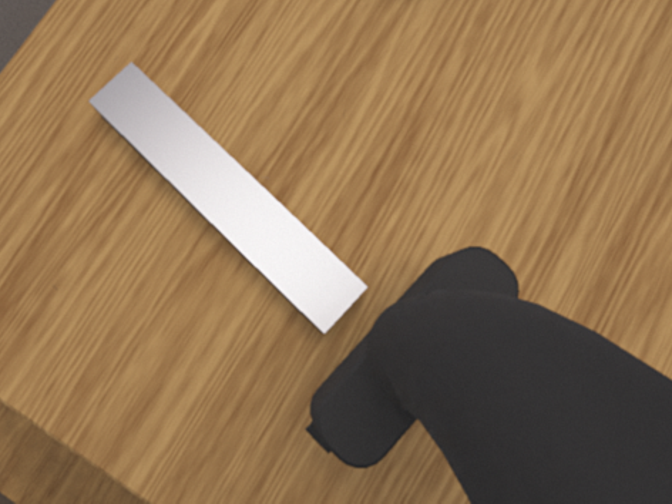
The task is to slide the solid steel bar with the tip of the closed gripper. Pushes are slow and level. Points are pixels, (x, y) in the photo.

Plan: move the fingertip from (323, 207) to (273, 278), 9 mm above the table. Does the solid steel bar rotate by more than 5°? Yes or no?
Yes
